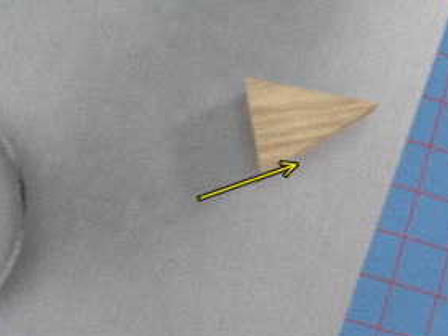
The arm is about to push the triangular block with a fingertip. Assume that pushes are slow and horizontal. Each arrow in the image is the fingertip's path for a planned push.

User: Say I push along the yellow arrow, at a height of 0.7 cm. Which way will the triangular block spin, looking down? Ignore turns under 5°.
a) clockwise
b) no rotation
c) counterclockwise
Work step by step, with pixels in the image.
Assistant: The push goes from (199, 198) to (295, 164).
In the image, it goes mostly right.
The center of mass is at (293, 123). Projected to the push's height, it's at (292, 127).
The push's line passes below the center of mass.
Pushing right, below the center of mass, turns it counterclockwise.
Answer: c
